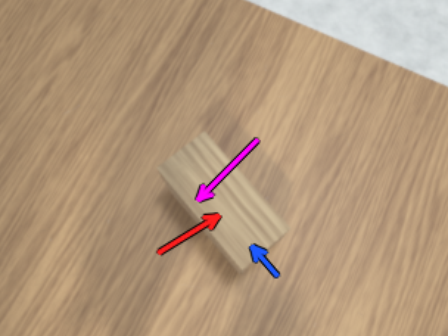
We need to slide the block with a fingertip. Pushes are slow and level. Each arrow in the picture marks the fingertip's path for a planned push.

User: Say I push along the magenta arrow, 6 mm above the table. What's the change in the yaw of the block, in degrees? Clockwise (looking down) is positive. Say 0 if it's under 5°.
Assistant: -51
